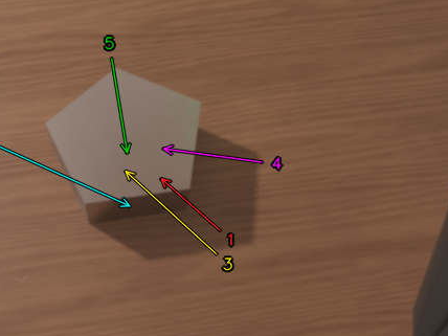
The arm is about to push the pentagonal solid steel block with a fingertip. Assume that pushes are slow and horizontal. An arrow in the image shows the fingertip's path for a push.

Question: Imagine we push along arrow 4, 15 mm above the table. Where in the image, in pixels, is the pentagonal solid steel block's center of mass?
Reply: (127, 146)

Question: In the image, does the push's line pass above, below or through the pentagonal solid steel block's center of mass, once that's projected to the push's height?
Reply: Through it

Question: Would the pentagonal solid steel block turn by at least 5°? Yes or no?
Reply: No
